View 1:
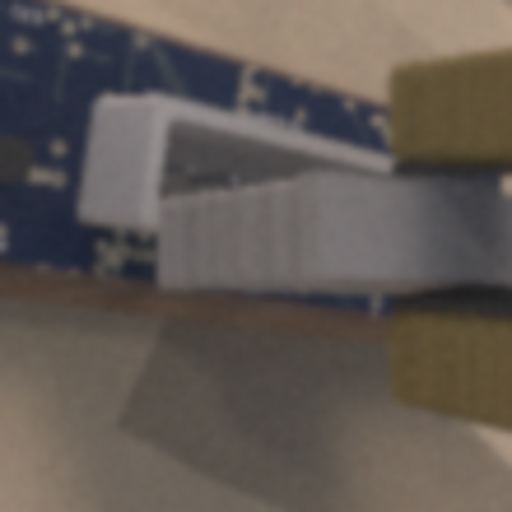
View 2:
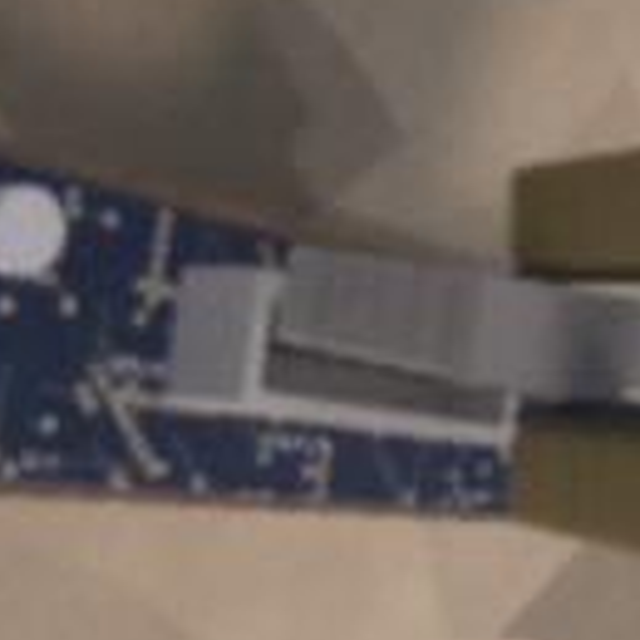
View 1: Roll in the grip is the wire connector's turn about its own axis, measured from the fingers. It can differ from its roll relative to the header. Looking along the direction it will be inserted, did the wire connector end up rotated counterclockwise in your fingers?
No
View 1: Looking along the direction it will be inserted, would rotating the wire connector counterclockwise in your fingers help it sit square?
Yes
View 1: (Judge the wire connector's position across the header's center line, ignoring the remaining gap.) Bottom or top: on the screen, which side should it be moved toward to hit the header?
top
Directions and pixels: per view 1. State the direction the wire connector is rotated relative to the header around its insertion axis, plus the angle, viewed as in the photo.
counterclockwise, 5.0°
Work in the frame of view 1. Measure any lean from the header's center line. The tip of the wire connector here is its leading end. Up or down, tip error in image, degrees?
Down 6.5°
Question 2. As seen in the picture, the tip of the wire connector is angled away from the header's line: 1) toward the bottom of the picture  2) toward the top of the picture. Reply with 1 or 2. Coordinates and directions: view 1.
1
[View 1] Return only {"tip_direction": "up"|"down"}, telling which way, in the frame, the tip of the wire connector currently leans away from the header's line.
{"tip_direction": "down"}
